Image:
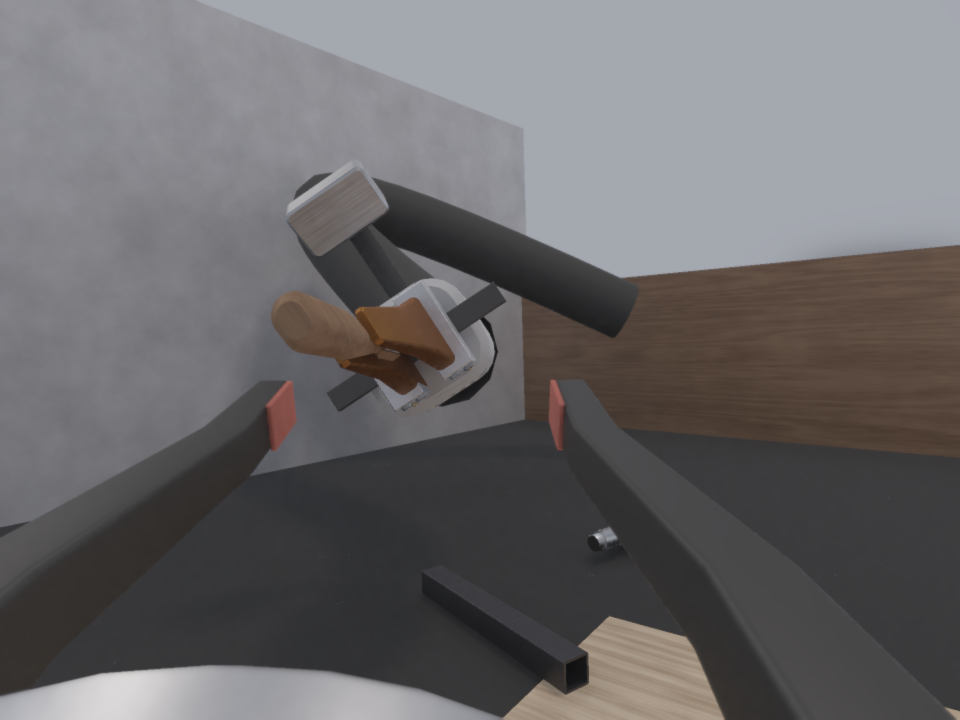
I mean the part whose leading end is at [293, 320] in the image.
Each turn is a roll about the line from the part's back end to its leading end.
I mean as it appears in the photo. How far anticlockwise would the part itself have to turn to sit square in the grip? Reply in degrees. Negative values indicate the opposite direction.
-6

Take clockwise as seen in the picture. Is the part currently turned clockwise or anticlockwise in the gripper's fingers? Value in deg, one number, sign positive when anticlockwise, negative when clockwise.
6

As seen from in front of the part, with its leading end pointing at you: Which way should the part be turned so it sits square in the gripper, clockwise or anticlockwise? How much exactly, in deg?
6 degrees clockwise
